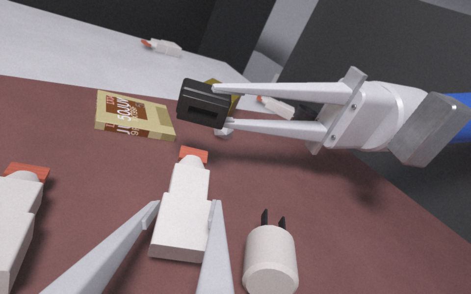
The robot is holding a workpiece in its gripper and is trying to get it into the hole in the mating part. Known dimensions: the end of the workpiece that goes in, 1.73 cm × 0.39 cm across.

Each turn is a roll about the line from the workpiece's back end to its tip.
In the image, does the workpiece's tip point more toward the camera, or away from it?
Away
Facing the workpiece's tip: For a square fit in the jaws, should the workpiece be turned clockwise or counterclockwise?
Clockwise
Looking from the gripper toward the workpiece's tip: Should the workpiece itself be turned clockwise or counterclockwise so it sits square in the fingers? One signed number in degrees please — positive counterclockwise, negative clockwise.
20
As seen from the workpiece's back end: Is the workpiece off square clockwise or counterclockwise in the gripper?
Clockwise
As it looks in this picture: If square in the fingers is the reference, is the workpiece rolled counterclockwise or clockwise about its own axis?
Clockwise
